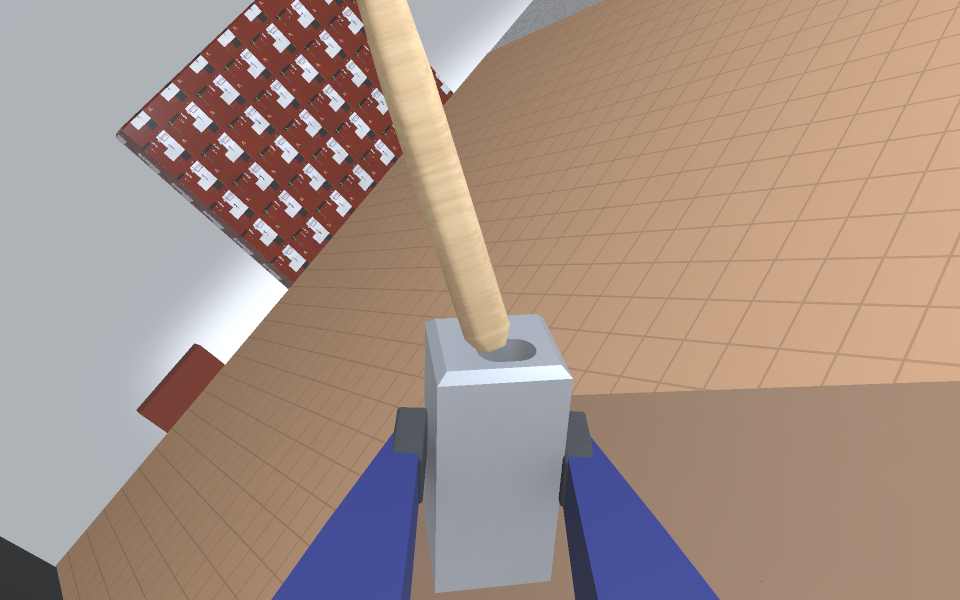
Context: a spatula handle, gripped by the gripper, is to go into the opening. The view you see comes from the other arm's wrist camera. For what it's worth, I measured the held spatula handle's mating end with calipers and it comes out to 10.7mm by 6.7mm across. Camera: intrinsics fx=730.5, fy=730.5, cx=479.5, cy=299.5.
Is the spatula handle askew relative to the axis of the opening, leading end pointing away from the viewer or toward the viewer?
Toward

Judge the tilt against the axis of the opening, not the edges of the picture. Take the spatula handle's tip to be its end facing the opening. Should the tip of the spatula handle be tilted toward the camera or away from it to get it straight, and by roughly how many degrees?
Away from the camera, 8°
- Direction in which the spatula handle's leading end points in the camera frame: [0.29, 0.91, 0.30]
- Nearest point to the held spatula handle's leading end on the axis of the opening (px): [507, 338]

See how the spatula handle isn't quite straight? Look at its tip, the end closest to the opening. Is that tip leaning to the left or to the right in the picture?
Right

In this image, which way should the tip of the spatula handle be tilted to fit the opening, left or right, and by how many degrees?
Left, 19 degrees
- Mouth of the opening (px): [506, 350]
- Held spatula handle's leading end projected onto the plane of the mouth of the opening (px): [491, 358]
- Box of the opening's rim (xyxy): [476, 338, 536, 362]

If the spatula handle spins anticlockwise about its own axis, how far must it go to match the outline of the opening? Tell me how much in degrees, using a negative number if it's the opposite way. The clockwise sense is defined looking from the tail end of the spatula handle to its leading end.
-4

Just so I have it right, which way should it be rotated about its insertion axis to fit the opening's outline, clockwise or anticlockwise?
Clockwise

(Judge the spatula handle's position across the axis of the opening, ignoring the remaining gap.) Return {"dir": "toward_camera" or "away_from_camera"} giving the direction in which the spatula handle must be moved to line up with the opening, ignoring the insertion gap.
{"dir": "away_from_camera"}

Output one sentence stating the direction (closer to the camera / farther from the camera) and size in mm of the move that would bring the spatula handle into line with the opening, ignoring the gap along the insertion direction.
Move it 4 mm farther from the camera.
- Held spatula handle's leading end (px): [492, 347]
